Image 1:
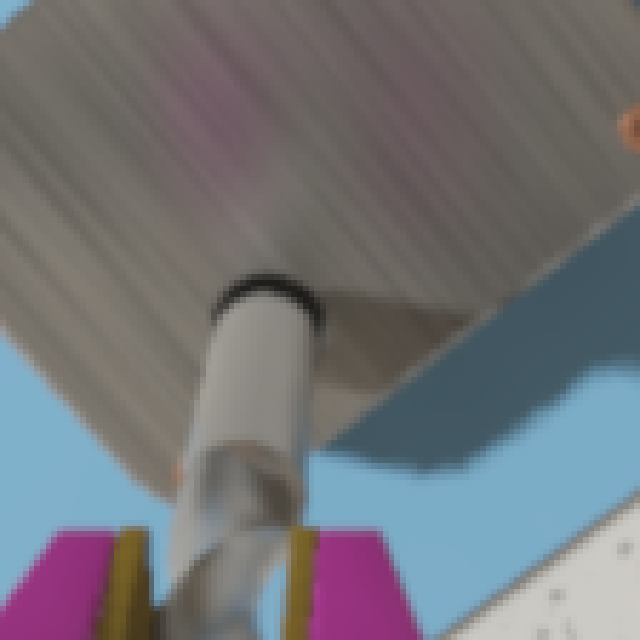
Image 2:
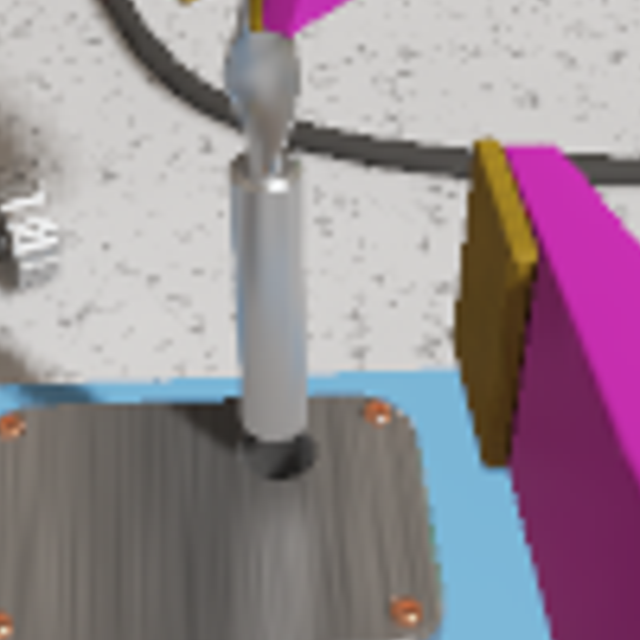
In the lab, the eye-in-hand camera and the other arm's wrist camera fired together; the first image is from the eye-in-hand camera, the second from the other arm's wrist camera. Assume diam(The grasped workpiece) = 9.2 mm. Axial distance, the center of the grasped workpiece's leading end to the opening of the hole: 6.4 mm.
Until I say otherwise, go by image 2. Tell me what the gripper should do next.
It's lined up and straight, so push it straight in.

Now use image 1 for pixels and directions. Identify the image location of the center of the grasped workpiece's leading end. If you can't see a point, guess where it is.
[265, 343]

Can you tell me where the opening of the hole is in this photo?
[269, 331]

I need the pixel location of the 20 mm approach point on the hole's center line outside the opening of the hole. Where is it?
[256, 397]

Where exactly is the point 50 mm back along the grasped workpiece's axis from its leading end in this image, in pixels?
[237, 531]

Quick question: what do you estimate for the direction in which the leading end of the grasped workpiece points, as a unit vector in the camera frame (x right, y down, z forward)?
[-0.03, -0.42, 0.91]

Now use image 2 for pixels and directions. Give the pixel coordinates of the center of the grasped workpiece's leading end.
[275, 421]

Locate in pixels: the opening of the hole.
[277, 451]

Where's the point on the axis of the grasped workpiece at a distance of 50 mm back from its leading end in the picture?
[263, 126]

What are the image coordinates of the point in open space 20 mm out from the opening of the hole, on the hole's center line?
[278, 345]

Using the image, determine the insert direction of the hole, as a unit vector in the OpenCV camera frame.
[0.05, 0.75, 0.66]

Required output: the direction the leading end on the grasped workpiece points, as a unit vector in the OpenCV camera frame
[0.08, 0.74, 0.67]

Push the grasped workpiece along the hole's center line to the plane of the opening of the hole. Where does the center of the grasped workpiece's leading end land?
[275, 453]

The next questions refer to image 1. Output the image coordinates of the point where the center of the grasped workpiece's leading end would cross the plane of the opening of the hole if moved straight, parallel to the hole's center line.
[269, 324]

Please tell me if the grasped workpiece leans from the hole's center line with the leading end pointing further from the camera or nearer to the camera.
further
